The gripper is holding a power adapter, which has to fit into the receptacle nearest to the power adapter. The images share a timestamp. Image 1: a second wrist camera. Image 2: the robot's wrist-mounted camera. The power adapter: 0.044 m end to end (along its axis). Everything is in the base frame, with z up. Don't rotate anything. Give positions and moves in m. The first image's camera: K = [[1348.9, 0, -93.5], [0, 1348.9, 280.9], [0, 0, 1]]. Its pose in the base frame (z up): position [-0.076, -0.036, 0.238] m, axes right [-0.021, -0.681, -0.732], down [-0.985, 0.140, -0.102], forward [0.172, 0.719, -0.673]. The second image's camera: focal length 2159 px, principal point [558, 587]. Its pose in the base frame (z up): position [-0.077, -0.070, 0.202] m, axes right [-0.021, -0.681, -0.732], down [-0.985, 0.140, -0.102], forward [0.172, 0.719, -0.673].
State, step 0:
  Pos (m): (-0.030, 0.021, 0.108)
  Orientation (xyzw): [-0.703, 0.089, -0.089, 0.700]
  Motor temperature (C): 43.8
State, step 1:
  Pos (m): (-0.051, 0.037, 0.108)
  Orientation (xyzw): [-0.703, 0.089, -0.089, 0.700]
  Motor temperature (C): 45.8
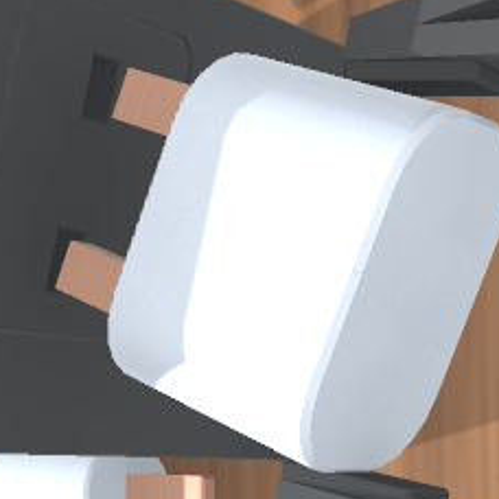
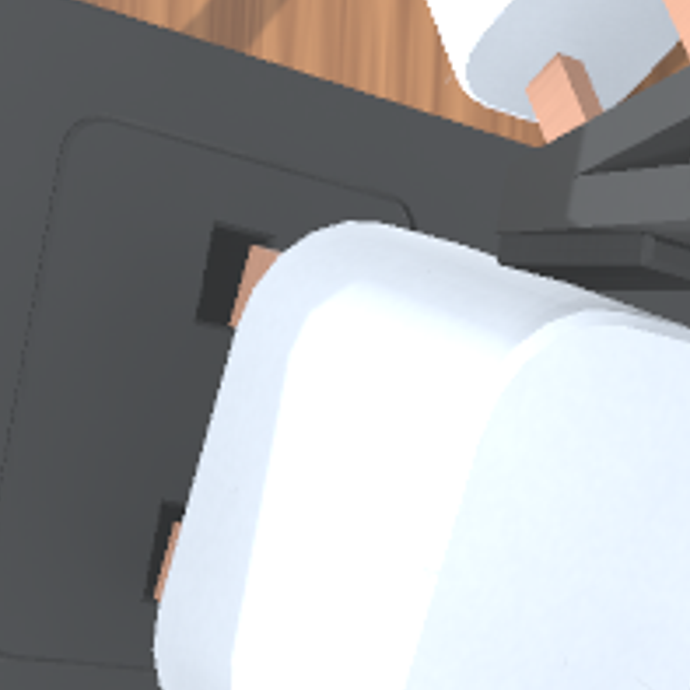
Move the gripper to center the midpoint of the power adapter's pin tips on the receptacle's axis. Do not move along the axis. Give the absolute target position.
(-0.051, 0.037, 0.107)
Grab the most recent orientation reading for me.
[-0.703, 0.089, -0.089, 0.700]
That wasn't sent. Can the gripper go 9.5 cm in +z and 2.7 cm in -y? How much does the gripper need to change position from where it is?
(0.000, -0.027, 0.095)
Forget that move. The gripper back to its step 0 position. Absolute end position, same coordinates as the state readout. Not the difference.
(-0.030, 0.021, 0.108)
